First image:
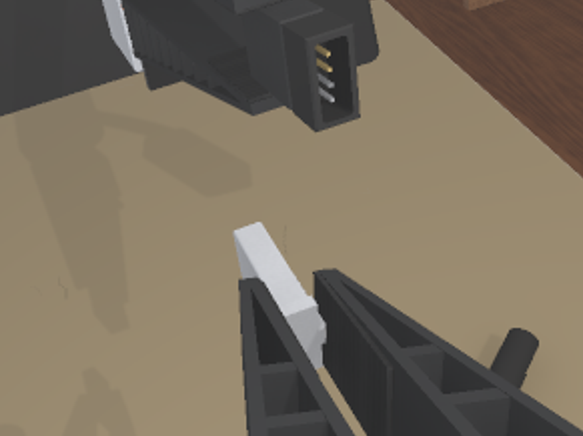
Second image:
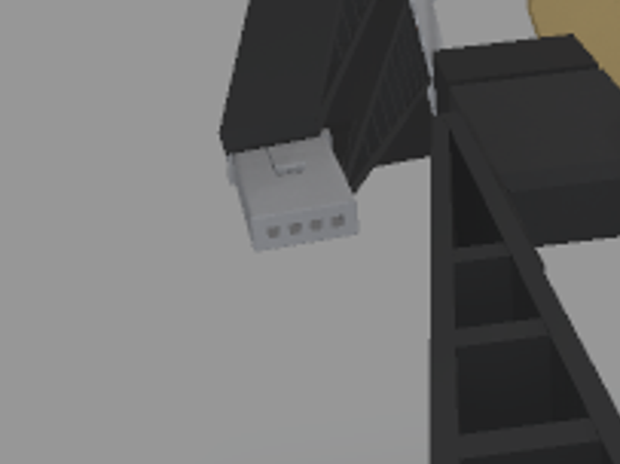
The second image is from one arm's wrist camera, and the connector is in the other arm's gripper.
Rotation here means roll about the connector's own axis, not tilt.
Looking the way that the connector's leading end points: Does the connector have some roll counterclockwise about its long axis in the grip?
Yes

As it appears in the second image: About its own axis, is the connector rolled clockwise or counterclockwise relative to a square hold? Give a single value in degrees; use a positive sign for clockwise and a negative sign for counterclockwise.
11

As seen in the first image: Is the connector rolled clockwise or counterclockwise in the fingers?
Counterclockwise

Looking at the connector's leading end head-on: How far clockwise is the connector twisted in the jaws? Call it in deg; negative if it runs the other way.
11
